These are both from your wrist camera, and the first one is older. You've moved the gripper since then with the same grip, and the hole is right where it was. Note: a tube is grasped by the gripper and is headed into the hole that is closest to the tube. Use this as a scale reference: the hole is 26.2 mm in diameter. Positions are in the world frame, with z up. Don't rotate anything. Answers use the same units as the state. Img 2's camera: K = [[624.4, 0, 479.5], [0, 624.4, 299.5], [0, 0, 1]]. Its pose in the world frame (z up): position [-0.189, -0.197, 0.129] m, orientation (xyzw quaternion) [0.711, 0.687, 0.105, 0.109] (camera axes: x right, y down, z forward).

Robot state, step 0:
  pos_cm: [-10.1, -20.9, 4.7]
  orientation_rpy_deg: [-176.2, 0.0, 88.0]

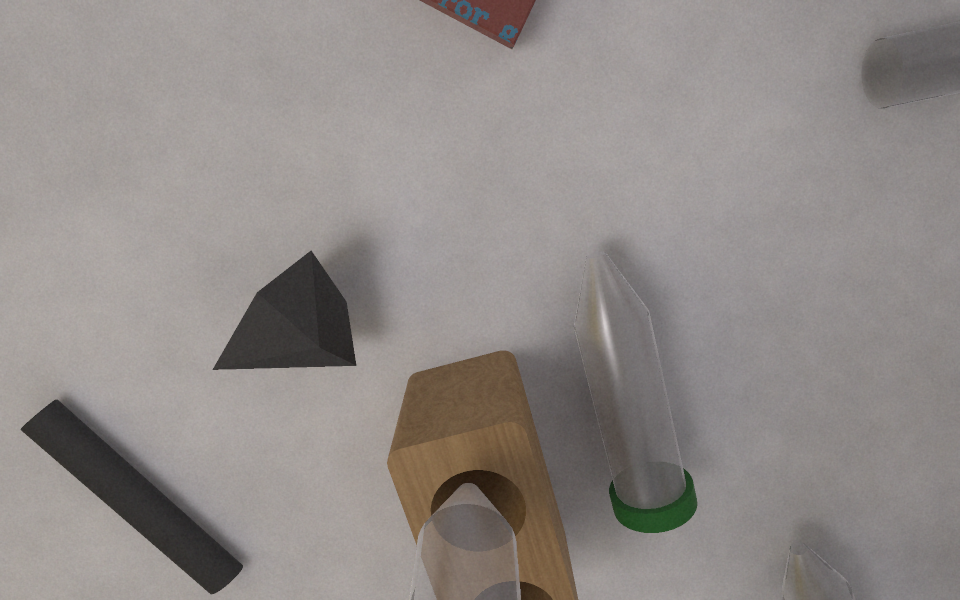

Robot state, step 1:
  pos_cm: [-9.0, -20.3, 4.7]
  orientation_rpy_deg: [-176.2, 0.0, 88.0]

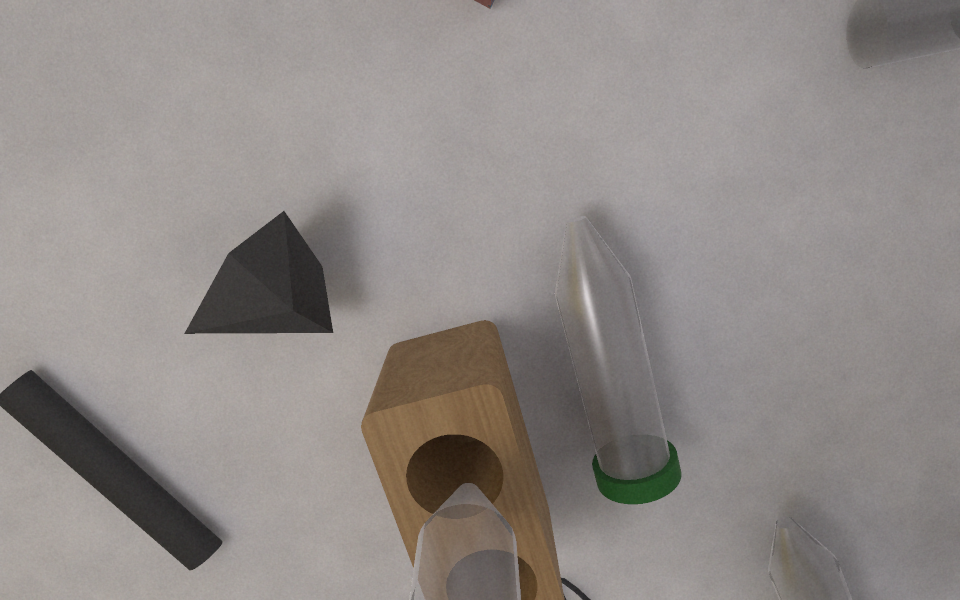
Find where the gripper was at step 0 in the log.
[-10.1, -20.9, 4.7]

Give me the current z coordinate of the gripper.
4.7 cm

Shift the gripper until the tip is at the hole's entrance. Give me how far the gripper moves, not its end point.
[-0.3, -0.4, -0.3]
